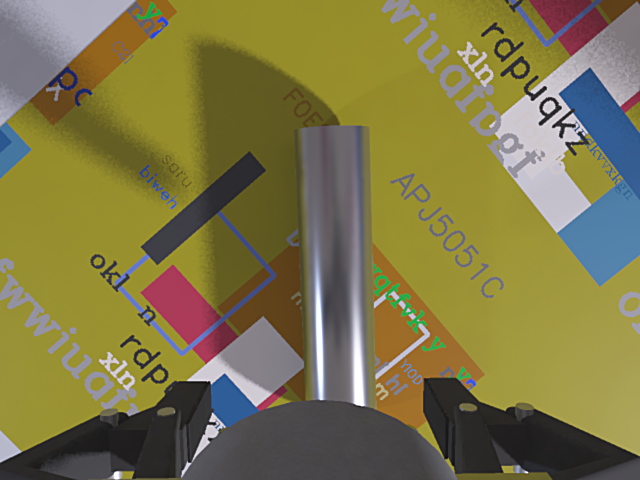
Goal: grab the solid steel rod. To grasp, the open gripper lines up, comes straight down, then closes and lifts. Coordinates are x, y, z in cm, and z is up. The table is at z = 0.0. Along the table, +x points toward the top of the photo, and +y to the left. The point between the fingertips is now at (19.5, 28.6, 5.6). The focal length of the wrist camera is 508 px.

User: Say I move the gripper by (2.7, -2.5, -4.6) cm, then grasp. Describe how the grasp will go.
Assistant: It's held firmly, and lifts cleanly.

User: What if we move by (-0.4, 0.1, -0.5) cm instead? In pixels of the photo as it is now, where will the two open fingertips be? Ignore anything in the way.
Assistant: (210, 402) and (415, 399)
